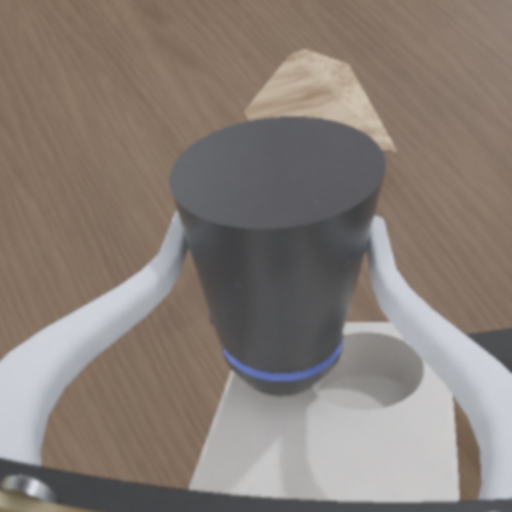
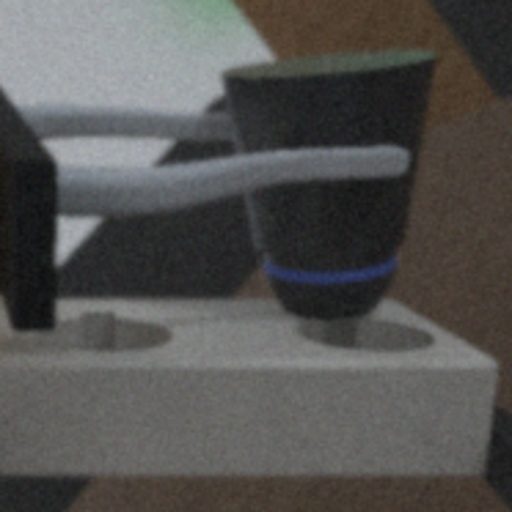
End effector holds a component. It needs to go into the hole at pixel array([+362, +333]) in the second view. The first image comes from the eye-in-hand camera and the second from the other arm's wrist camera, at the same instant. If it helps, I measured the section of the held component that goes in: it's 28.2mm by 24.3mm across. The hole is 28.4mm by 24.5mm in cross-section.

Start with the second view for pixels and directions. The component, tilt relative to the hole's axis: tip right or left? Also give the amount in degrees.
right, 5 deg
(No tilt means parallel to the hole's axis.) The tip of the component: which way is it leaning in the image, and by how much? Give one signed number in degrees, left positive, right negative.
-5°
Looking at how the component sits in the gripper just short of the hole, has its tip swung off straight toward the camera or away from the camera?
Its tip has swung 7° away from the camera.
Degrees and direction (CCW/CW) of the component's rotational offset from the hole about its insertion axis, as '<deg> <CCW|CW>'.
24 CW
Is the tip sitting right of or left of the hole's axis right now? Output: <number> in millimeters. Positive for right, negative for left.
-6
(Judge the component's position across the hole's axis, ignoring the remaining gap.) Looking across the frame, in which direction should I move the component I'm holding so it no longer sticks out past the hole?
To the right.
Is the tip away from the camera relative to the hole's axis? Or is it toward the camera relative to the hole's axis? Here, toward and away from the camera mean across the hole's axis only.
away
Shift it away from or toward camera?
Toward
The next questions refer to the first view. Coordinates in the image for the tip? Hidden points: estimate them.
(282, 362)
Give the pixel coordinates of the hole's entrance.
(365, 368)
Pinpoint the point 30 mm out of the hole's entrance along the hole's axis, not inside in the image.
(365, 241)
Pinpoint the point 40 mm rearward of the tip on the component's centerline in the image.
(280, 198)
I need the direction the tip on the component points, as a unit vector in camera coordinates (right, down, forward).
[0.05, 0.86, 0.52]
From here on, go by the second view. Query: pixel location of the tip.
(329, 304)
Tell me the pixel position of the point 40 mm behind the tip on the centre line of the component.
(325, 100)
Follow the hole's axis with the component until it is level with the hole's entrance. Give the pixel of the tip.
(329, 311)
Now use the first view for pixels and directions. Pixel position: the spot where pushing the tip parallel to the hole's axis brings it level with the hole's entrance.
(282, 367)
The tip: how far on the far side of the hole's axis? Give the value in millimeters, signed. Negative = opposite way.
2
